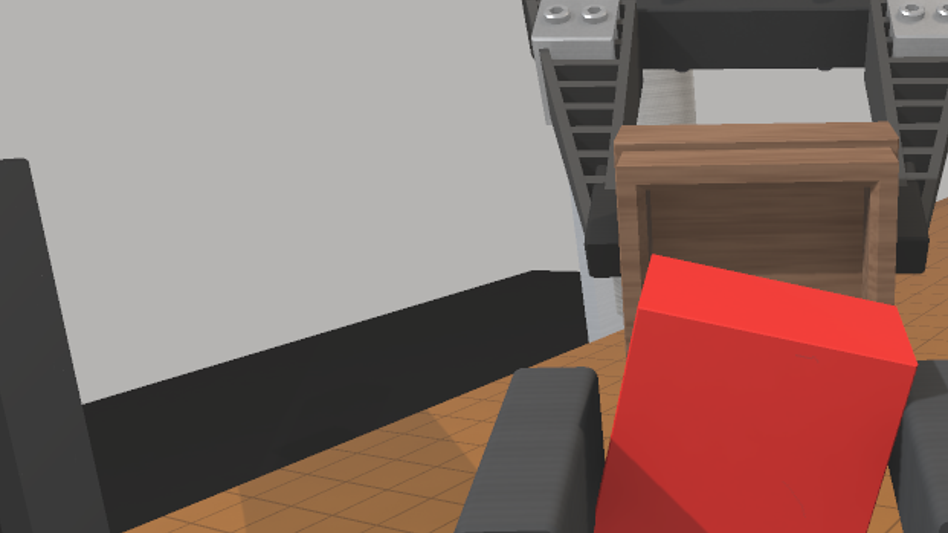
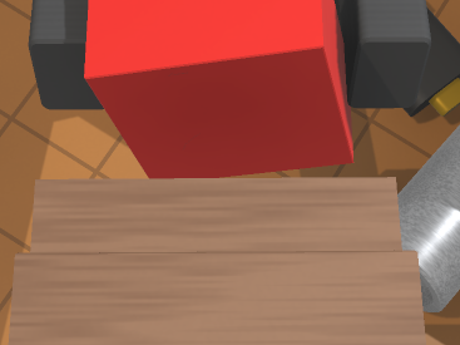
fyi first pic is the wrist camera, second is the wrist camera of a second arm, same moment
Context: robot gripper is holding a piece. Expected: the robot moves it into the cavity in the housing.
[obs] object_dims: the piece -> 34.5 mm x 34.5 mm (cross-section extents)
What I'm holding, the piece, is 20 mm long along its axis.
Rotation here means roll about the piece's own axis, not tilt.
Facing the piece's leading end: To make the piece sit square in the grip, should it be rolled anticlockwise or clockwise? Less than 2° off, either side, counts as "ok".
clockwise
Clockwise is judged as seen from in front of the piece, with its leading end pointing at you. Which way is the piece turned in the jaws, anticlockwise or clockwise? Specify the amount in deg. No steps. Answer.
anticlockwise, 14°
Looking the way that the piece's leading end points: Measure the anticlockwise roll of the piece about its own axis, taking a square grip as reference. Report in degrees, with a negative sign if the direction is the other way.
-14
